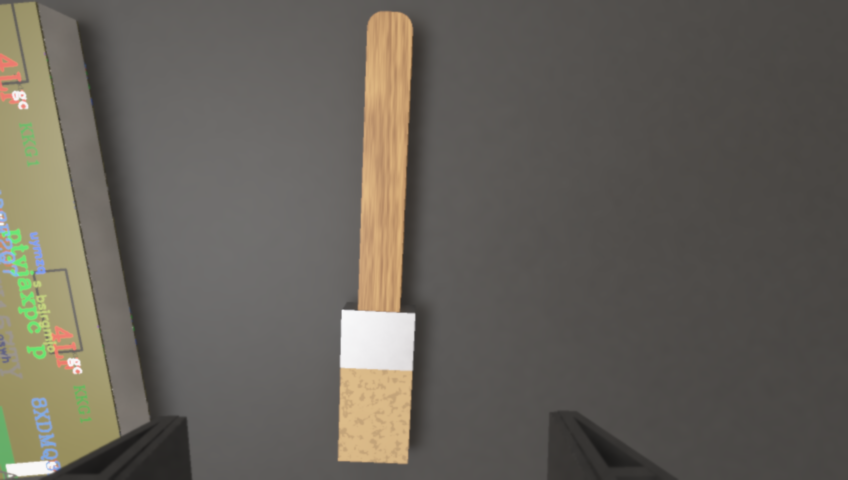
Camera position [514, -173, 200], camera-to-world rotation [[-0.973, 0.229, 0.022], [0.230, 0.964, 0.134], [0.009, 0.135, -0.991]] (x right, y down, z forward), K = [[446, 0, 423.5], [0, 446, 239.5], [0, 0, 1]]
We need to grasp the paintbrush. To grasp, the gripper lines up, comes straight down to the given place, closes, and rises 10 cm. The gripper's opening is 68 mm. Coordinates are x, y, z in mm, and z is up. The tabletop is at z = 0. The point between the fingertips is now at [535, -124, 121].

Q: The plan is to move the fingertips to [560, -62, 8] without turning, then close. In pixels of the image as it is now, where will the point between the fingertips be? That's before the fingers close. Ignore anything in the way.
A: [378, 437]

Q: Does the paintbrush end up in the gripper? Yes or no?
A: Yes
